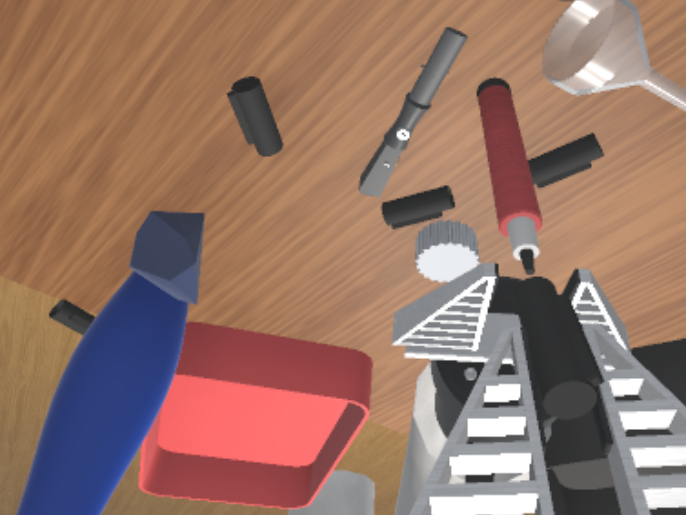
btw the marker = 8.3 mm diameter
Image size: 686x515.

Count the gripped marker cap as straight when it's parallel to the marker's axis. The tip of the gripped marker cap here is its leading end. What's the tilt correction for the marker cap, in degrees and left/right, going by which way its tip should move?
5° right
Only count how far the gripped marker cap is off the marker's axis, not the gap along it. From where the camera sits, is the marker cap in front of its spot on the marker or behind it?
in front
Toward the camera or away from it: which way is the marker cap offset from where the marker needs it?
Toward
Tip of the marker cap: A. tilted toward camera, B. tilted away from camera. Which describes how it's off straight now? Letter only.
B
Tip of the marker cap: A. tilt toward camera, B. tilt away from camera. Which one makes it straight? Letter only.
A
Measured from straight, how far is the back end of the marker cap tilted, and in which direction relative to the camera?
14°, toward the camera
